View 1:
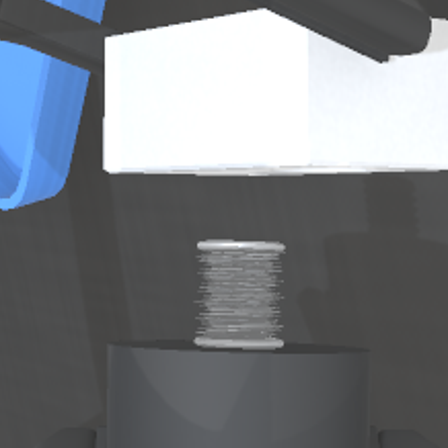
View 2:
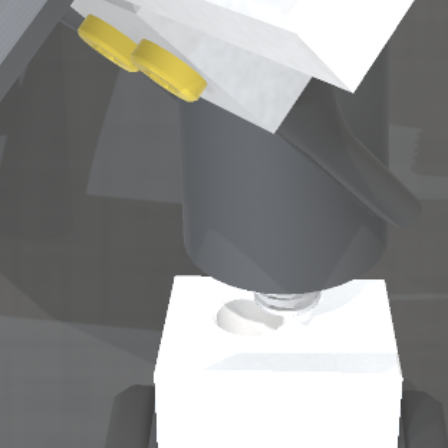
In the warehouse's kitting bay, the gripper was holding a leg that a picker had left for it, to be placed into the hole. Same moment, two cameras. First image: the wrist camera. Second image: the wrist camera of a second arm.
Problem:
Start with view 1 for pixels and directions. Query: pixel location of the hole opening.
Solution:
(323,170)
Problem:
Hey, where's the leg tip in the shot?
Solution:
(240,242)
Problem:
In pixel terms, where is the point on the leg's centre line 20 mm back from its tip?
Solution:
(237,433)
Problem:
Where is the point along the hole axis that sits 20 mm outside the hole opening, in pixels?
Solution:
(326,355)
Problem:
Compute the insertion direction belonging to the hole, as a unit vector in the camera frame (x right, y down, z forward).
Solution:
[0.00, -0.99, 0.16]
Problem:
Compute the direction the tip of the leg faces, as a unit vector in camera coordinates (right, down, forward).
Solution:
[0.03, -0.98, 0.22]
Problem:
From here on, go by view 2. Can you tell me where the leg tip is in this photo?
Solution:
(287,296)
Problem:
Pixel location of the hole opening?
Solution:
(249,311)
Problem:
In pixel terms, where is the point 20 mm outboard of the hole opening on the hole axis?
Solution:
(250,196)
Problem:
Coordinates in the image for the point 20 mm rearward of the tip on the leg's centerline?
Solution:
(284,174)
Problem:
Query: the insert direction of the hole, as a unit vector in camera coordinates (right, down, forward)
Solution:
[-0.01, 0.93, 0.37]
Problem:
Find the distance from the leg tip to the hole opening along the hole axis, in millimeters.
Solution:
7.9 mm
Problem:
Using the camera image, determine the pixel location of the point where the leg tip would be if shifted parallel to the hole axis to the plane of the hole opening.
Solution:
(286,341)
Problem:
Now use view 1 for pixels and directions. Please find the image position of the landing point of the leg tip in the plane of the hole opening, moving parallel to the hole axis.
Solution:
(240,170)
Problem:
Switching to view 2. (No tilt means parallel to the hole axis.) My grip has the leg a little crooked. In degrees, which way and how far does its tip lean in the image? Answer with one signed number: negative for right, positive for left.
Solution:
-2°
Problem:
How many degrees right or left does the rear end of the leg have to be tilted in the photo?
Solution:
2° right.
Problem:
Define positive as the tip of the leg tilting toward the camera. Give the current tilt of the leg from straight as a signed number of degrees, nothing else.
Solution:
-3
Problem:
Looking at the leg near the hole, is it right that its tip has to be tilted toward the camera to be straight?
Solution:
Yes
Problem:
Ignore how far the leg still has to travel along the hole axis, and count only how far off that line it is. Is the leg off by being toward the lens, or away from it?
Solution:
Toward the lens, 7.4 mm.
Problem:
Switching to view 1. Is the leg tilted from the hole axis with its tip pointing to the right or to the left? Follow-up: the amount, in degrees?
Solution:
Right, 1°
